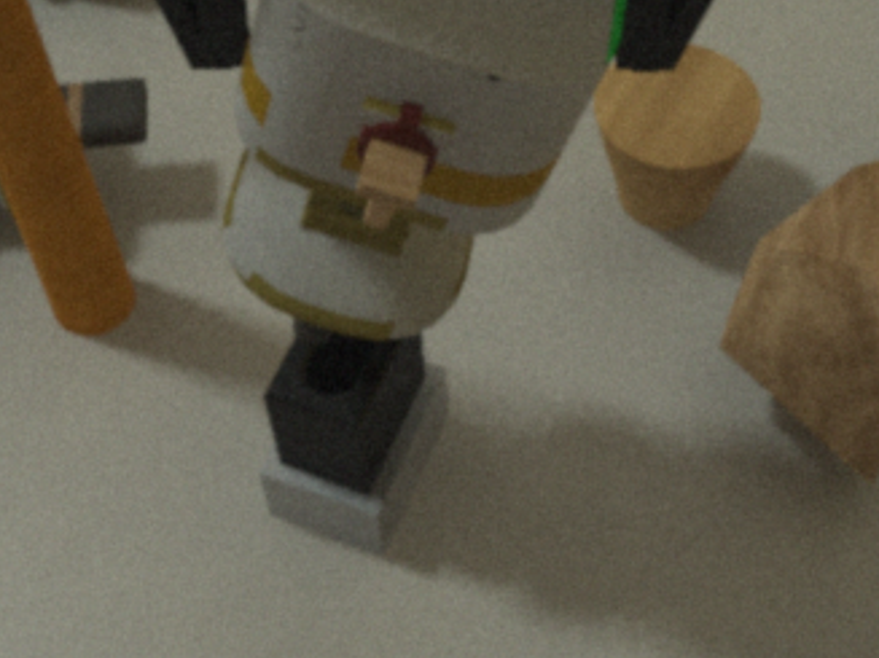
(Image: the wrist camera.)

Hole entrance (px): [342, 348]
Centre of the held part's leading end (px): [317, 308]
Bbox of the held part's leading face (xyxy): [292, 272, 341, 345]
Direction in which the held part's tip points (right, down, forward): [-0.23, 0.55, 0.80]
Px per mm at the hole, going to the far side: 6.9
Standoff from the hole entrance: 2.3 mm
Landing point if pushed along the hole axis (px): [319, 318]

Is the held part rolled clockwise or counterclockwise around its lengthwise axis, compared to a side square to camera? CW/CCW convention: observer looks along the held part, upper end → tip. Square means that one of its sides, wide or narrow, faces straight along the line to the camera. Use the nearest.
Counterclockwise

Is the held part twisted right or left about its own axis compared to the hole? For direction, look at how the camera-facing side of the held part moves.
Right

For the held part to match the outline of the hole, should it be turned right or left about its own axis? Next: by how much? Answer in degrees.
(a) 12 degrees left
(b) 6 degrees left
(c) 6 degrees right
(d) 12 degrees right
a

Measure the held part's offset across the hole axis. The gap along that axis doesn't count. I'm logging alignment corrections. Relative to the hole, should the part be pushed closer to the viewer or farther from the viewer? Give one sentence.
It should be pushed closer to the viewer.

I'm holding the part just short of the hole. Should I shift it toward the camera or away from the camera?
I should shift it toward the camera.

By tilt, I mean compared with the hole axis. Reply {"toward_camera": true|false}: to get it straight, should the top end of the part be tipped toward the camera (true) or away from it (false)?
{"toward_camera": false}

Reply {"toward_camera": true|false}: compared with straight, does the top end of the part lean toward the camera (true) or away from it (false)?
{"toward_camera": true}

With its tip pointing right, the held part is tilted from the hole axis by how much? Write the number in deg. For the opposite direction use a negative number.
-17

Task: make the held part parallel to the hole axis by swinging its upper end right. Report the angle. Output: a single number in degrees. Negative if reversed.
-17
